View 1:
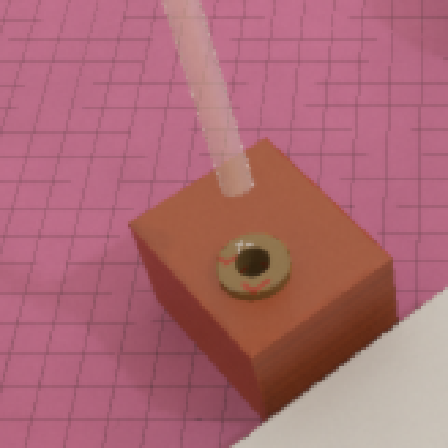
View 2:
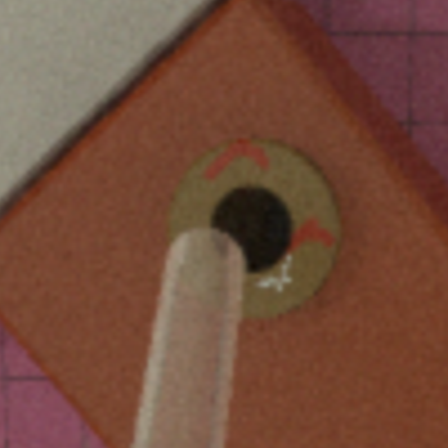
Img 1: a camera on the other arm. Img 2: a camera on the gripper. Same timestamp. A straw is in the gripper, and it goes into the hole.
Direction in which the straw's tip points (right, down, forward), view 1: [0.14, 0.80, 0.59]
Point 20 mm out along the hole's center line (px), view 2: (209, 233)
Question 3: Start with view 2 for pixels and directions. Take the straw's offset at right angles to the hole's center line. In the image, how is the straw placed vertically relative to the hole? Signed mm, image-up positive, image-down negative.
-3 mm
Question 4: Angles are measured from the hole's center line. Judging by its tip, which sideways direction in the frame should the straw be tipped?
Right
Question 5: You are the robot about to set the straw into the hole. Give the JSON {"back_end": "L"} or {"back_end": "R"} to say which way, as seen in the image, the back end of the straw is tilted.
{"back_end": "R"}
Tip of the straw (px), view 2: (205, 265)
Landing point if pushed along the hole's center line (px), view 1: (253, 252)
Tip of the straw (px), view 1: (237, 186)
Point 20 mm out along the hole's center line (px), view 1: (238, 204)
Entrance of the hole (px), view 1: (252, 261)
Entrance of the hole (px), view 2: (251, 229)
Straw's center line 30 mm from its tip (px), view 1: (197, 53)
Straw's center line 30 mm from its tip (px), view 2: (185, 401)
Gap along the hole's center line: 22 mm
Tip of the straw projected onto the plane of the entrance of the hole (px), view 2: (252, 258)
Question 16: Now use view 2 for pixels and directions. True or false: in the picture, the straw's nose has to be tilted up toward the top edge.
False
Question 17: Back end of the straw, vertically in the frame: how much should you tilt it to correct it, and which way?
17°, up
